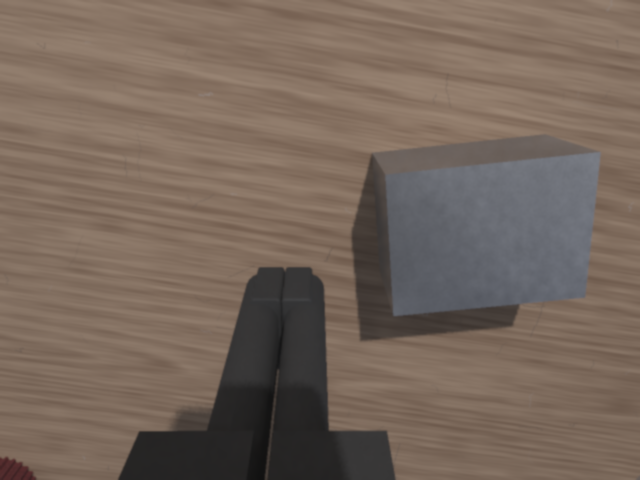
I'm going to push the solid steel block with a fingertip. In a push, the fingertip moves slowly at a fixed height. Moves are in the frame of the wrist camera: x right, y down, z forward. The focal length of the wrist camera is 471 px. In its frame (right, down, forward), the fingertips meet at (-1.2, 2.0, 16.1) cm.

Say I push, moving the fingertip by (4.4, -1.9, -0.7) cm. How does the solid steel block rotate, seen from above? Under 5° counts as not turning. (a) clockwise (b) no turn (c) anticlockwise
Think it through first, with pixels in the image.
The push goes from (285, 299) to (419, 243).
In the image, it goes mostly right.
The center of mass is at (472, 221).
The push's line passes through the center of mass.
Pushing right, through the center of mass, slides it with almost no turn.
Answer: b

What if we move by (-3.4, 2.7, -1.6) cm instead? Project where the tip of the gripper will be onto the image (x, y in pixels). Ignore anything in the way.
(170, 393)

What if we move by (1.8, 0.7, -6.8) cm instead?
(353, 379)

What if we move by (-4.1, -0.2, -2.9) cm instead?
(133, 307)

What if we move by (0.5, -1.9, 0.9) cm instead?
(301, 243)

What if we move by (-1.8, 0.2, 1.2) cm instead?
(239, 302)
